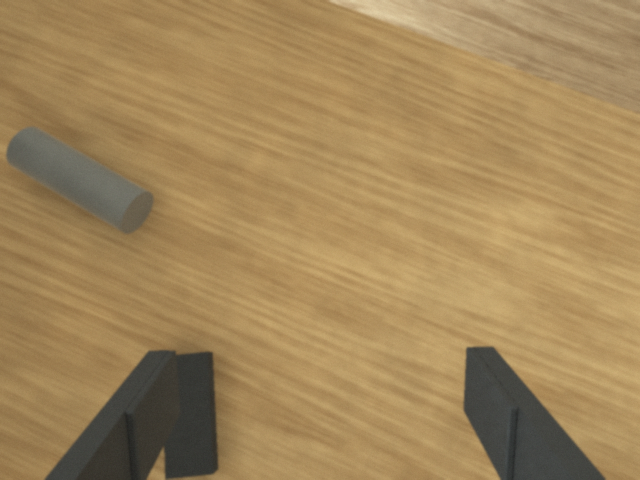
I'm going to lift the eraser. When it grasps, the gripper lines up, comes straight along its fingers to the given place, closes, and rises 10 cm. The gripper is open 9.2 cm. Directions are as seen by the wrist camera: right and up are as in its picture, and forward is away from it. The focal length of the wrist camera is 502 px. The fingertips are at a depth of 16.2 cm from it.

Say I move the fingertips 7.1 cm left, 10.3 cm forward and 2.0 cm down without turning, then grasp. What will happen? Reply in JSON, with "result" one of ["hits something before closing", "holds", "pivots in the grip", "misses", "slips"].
{"result": "holds"}
